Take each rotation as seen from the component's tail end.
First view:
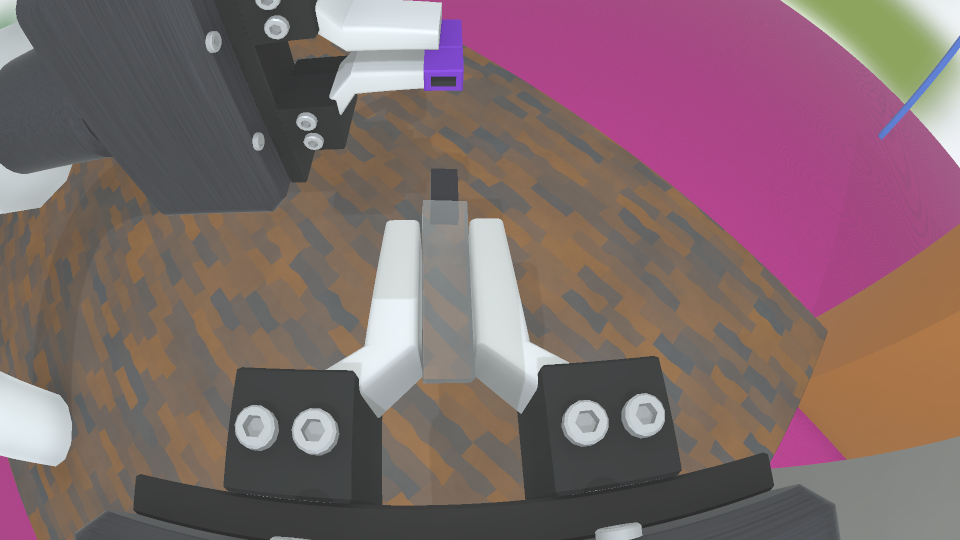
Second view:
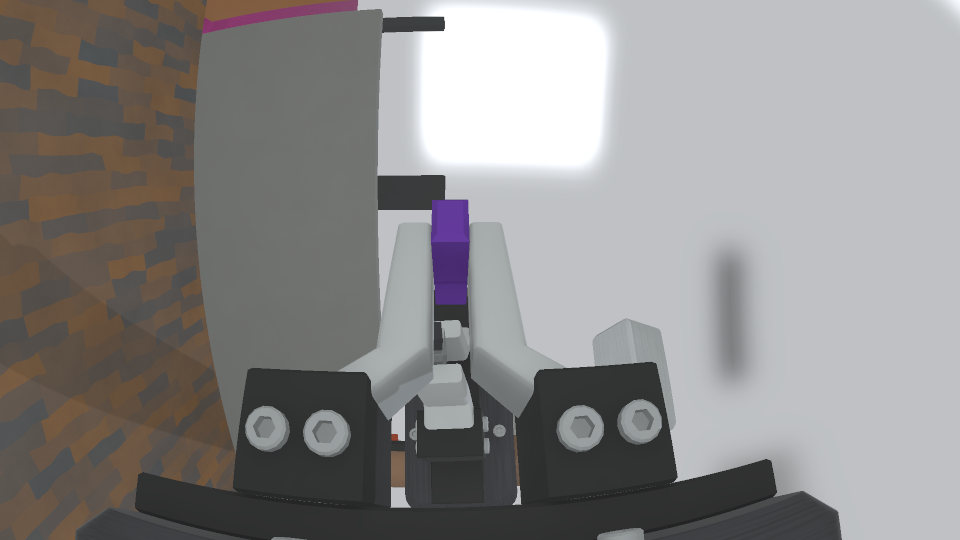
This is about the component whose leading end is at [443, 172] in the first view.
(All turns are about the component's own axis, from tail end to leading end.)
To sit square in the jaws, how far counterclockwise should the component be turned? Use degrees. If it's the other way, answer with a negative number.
5
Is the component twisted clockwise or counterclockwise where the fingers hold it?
clockwise
